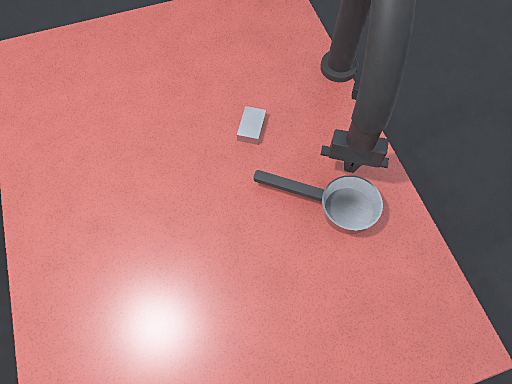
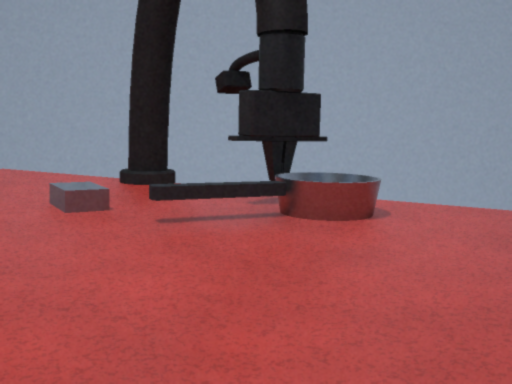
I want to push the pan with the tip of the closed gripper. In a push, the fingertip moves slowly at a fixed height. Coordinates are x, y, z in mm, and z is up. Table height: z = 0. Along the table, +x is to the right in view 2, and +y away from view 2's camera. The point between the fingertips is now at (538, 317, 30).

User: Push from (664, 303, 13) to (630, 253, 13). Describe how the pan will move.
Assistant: It slides, and turns clockwise by about 20° (seen from above).
